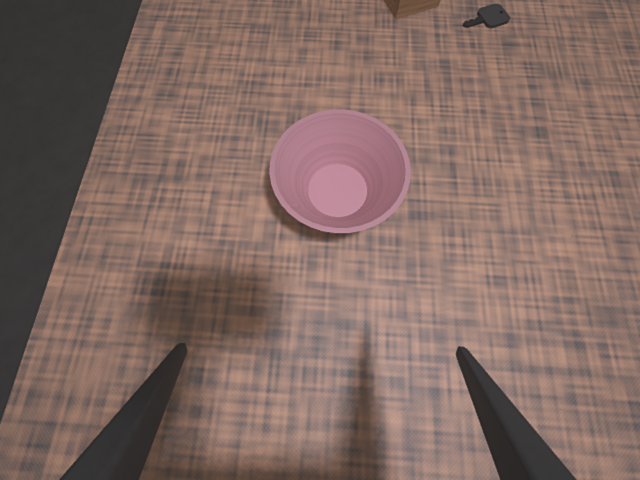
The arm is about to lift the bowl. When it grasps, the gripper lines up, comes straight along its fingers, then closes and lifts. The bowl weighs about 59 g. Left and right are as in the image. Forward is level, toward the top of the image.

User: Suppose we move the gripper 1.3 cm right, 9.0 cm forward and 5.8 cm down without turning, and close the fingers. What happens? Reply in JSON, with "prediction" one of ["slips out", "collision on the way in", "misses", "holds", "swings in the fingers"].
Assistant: {"prediction": "misses"}

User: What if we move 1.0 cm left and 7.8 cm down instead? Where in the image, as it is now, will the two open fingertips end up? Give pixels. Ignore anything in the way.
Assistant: (221, 348) and (388, 350)

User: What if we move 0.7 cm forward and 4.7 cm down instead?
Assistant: (223, 333) and (418, 336)

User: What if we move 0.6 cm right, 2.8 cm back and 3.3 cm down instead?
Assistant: (221, 414) and (449, 417)

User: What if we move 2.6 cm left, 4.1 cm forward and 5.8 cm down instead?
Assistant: (190, 274) and (363, 275)

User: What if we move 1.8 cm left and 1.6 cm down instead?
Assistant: (159, 347) and (399, 350)

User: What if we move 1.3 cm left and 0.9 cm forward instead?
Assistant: (156, 321) and (420, 324)

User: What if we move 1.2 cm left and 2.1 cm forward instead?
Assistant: (162, 291) and (418, 294)
